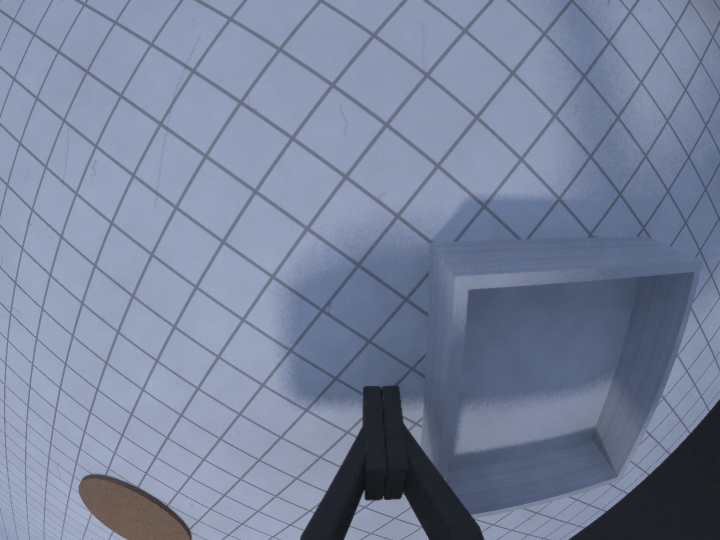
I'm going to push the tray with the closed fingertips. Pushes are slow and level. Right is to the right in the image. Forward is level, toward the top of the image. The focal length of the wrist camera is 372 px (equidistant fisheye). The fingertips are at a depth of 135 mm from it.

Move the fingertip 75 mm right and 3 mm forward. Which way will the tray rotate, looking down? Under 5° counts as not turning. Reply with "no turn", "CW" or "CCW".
no turn

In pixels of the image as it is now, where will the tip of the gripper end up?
(557, 385)

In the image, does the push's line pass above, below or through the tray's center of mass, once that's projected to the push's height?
Through it

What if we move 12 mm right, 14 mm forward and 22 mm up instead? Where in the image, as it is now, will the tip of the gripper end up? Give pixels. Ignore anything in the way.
(422, 414)
